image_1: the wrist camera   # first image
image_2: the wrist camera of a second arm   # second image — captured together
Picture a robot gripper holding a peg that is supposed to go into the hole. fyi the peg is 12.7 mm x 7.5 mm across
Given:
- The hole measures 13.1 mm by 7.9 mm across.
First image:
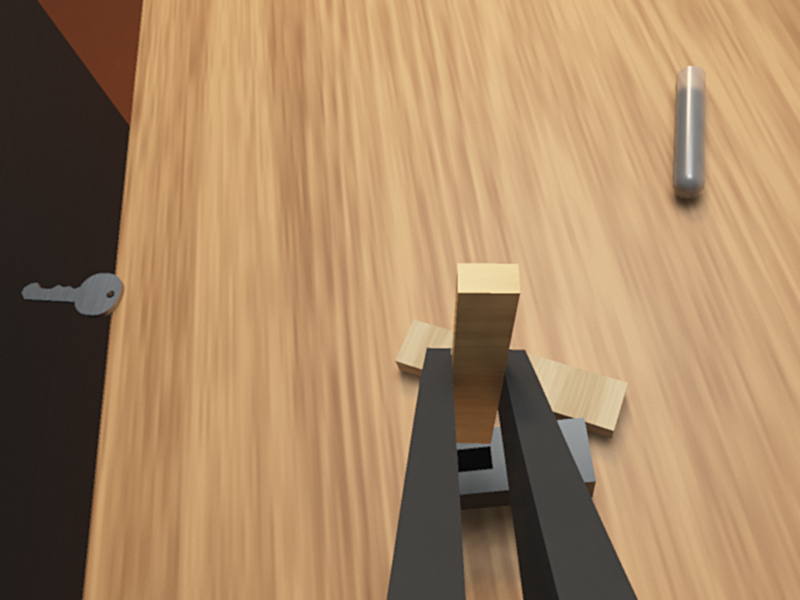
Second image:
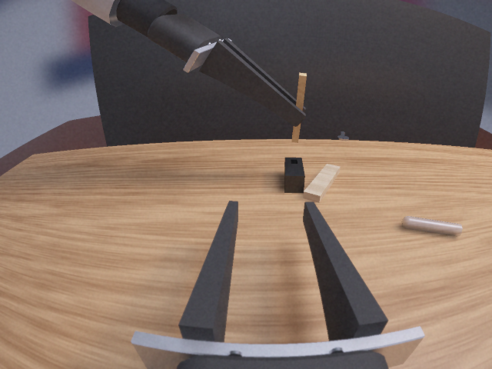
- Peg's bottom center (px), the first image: [469, 431]
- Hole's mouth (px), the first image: [472, 459]
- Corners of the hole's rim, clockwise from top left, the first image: [451, 450], [490, 445], [493, 469], [453, 473]
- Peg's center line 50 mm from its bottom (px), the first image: [479, 345]
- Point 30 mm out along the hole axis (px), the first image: [462, 429]
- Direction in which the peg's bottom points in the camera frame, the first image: [0.02, 0.56, 0.82]
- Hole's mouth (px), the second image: [294, 161]
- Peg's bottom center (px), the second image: [295, 139]
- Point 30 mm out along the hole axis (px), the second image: [295, 137]
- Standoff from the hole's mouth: 28.1 mm
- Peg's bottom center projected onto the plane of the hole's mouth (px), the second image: [294, 162]
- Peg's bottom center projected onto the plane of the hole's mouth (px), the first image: [477, 459]

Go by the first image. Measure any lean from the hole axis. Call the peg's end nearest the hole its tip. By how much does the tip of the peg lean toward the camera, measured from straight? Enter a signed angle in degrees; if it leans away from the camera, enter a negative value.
3°

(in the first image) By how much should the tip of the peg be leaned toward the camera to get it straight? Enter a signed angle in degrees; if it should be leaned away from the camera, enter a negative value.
-3°

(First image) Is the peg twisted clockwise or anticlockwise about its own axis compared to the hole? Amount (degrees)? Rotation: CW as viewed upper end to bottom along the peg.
Clockwise, 5°

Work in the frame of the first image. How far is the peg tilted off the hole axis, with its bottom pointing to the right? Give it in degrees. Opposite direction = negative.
-10

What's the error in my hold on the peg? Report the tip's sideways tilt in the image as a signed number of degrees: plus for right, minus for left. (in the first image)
-10°
